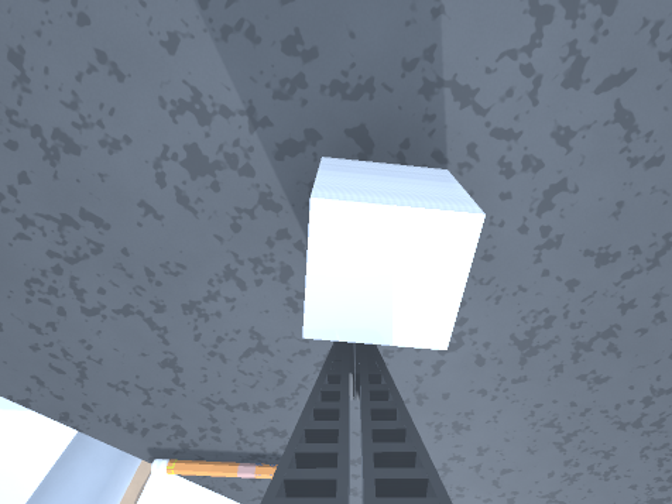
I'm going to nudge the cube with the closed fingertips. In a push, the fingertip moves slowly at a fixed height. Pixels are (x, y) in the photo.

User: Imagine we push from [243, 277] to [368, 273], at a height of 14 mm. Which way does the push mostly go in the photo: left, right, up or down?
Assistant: right

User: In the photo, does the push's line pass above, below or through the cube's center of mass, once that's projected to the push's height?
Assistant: Below it

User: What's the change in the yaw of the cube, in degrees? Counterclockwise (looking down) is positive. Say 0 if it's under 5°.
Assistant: 35
